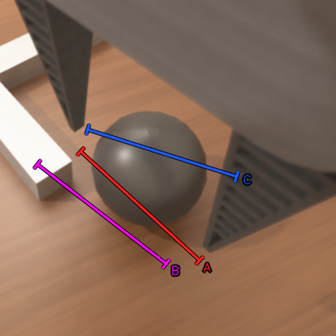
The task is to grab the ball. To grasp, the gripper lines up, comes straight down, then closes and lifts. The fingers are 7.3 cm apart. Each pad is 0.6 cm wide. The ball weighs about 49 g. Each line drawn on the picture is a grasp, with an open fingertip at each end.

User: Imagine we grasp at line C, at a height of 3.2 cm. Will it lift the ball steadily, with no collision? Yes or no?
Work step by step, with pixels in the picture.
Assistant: Open fingertips: (87, 129) and (236, 176)
Way in: clear.
The fingers overlap it by 2.1 cm from their tips.
Width at the pads: 5.1 cm
Once gripped, the pads press on it about 15° from head-on.
Weight: about 49 g
Center of mass: (148, 167), 0.6 cm horizontally from the middle of where it's gripped
The pads can hold that.
Answer: Yes
